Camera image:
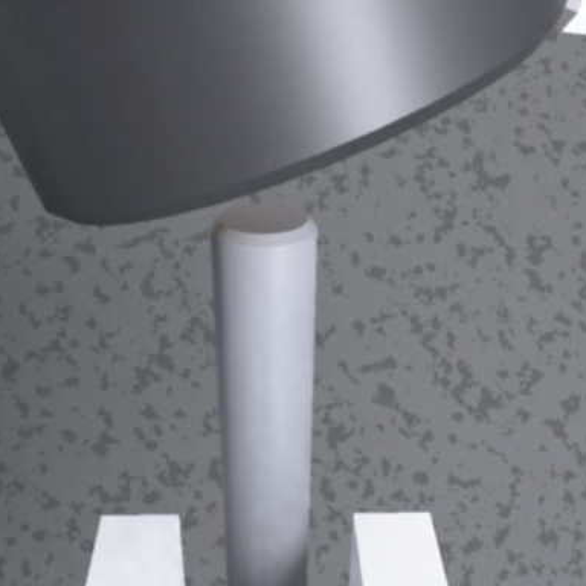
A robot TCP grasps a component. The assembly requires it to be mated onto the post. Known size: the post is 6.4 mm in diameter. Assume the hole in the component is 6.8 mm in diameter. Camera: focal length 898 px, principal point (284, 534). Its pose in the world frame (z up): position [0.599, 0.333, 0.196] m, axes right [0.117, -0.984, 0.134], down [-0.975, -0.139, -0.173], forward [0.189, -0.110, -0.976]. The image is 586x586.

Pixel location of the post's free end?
(263, 218)

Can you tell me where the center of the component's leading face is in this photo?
(293, 108)

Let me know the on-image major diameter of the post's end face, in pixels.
89

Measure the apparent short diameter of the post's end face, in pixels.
31

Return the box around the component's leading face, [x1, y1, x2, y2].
[50, 0, 567, 232]

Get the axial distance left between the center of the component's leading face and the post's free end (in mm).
6.2

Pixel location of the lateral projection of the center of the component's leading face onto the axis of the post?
(262, 104)

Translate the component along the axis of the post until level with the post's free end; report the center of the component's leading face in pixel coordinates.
(292, 223)

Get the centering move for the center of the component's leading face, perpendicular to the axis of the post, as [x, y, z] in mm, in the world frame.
[0.4, 1.7, -0.8]

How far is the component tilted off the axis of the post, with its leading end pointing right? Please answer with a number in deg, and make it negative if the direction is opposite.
19.9

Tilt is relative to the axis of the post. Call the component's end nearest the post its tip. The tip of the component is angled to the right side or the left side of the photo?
It is angled to the right side.

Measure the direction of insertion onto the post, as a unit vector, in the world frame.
[-0.65, -0.17, -0.74]

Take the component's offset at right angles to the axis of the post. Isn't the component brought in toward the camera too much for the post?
Yes

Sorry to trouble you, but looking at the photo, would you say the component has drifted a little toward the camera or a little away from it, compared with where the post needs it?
toward

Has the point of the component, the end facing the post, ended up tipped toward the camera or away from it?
Toward the camera

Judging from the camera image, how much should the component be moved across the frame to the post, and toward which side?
1.7 mm toward the left

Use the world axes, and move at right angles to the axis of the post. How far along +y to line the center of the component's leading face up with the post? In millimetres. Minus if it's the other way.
1.7

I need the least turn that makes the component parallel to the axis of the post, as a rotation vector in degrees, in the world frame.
[15, -2, -13]

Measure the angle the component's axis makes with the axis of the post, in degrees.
20.0
